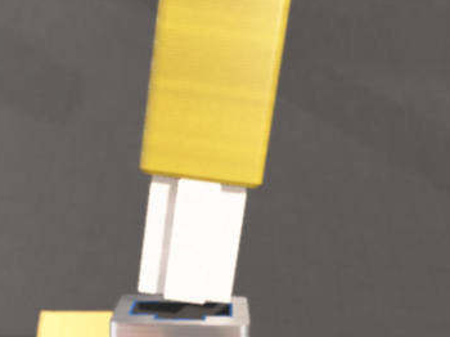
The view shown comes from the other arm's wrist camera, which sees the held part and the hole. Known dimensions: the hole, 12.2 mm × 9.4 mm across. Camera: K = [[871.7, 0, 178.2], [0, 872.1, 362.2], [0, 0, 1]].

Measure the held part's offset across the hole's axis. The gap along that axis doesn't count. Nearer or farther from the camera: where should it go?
nearer
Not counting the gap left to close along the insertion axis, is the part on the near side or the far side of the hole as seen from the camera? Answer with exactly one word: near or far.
far
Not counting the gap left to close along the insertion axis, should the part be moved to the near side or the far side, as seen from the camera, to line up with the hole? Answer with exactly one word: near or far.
near
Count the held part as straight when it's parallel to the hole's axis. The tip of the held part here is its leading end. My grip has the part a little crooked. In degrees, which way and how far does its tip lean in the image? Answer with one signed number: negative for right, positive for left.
7°
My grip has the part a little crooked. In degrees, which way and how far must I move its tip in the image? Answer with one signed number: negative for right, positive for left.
-7°
